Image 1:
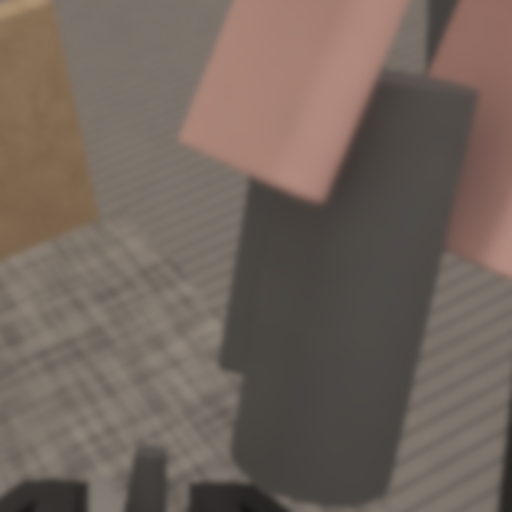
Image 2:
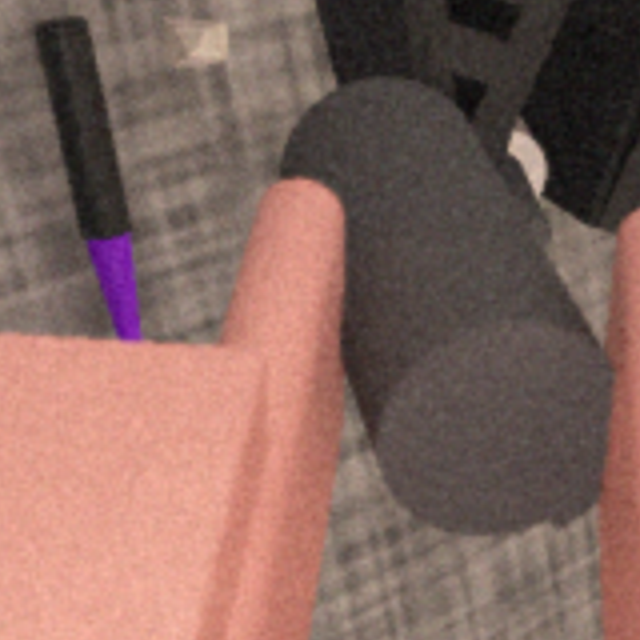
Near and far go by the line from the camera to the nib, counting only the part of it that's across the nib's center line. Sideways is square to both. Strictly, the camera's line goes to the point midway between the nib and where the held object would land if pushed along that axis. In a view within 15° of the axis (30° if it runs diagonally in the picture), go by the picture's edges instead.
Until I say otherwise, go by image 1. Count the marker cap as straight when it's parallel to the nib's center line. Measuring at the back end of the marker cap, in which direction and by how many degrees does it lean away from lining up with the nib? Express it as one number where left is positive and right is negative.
-3°
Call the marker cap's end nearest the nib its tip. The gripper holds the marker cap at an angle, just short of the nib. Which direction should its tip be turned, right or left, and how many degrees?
Right, 3 degrees
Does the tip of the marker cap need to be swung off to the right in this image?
Yes.
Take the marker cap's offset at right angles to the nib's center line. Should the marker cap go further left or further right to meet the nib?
left
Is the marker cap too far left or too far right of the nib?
right
